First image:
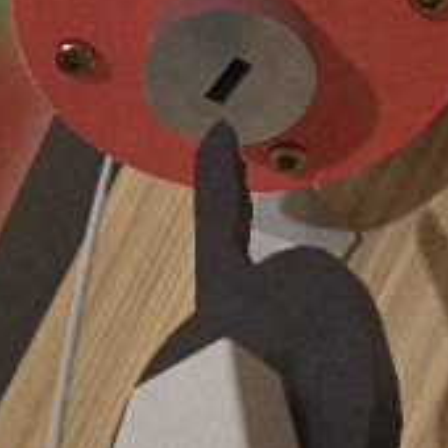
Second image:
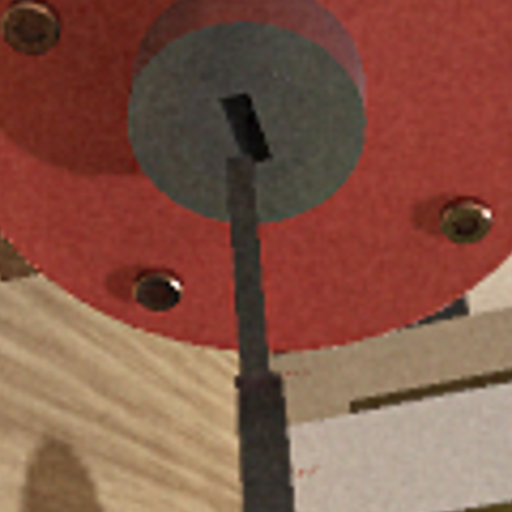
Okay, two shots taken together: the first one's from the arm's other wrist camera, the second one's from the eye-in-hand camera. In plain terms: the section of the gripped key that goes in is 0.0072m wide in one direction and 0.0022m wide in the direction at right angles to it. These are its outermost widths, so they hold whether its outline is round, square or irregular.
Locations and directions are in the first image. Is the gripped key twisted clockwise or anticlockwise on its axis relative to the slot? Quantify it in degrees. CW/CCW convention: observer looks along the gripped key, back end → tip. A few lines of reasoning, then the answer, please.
Across its tip, its midline runs from (214, 134) to (228, 123)
Matched to the slot, that would run from (216, 135) to (226, 122)
So it's rolled about 17° clockwise
=> 17° clockwise

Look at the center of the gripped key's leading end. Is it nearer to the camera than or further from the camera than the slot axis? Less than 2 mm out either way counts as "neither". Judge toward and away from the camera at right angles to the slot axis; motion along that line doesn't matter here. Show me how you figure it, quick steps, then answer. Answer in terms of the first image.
The first image: tip at (221, 128), slot at (228, 81)
The second image: tip at (238, 165), slot at (246, 129)
Let g be the gap along the axis, d the offset away from the first image's camera, and s the offset to the right in the first image
s ≈ -0.6 mm
In the first image it looks 5.7 mm out along the axis: 0.64 g + 0.77 d = 5.7
In the second image it looks 3.2 mm out along the axis: 0.57 g - 0.53 d + 0.63 s = 3.2
Solving: g = 7.4 mm, d = 1.2 mm
=> neither

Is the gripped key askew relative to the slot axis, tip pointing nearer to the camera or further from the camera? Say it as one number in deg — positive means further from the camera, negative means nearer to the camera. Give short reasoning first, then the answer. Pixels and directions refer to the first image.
If it were straight, the gripped key would be seen about 43° from end-on
It's seen about 33° from end-on
Its back end leans 43 - 33 = 10° nearer to the camera, so its tip points further from the camera
=> 10

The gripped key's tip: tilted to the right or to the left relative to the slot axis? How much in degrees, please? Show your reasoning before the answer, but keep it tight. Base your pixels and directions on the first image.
Tip at (221, 128)
30 mm back along its center line: (234, 319)
If it were straight, that would be at (210, 362)
The difference has a component of 21.5 px to the right
At about 11.17 px/mm, that's 21.5 / 11.17 = 1.9 mm
Its back end leans asin(1.9 / 30) = 4° that way, so its tip points to the left
=> 4° left
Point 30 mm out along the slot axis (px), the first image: (221, 282)
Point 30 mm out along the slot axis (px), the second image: (234, 348)
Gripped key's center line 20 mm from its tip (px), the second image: (251, 342)
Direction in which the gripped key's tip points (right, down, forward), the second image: [-0.08, -0.83, 0.55]
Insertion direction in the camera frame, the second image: [0.01, -0.73, 0.69]
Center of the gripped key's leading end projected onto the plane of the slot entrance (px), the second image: (241, 117)
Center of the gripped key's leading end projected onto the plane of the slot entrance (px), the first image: (223, 88)

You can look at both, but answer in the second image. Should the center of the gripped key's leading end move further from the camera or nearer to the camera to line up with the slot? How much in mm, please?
1.3 mm further

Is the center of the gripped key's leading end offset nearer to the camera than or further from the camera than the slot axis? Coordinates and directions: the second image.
Nearer
